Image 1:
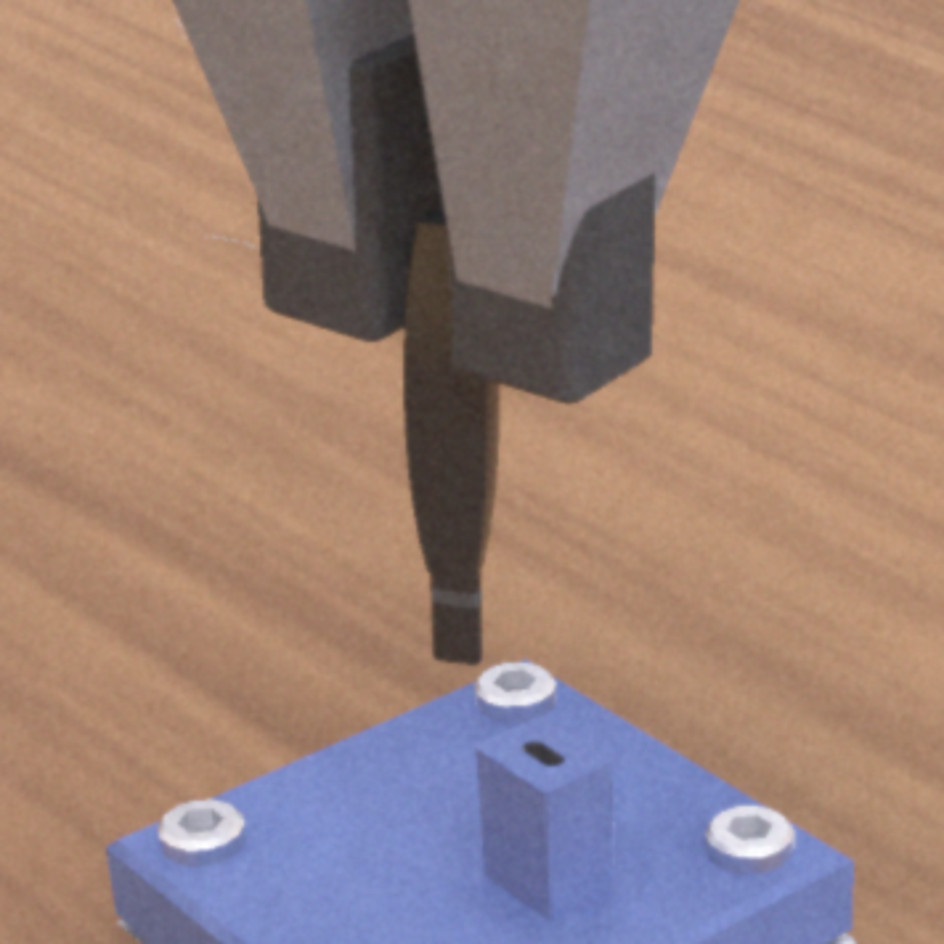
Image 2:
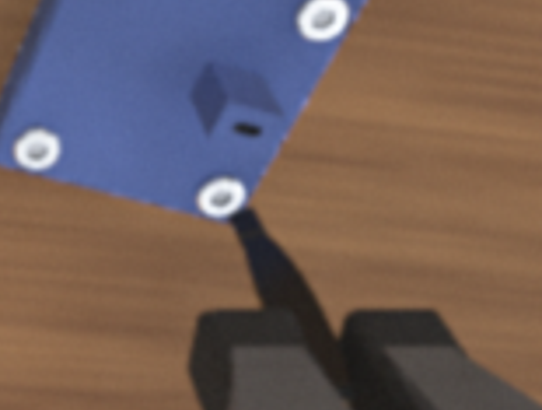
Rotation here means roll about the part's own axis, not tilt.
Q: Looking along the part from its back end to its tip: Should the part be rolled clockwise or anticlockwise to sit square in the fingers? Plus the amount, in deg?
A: 21° clockwise
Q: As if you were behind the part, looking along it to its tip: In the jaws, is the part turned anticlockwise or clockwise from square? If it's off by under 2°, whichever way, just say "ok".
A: Anticlockwise
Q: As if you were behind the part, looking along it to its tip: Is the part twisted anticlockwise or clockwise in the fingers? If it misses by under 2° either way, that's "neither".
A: Anticlockwise
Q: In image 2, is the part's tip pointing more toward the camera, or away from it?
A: Away
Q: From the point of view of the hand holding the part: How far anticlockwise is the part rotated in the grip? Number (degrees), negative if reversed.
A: 21
